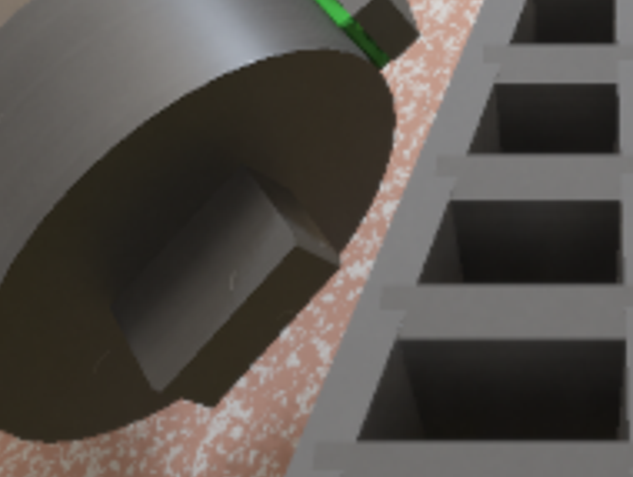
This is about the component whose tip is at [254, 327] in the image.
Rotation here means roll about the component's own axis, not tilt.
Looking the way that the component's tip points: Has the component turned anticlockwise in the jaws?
no
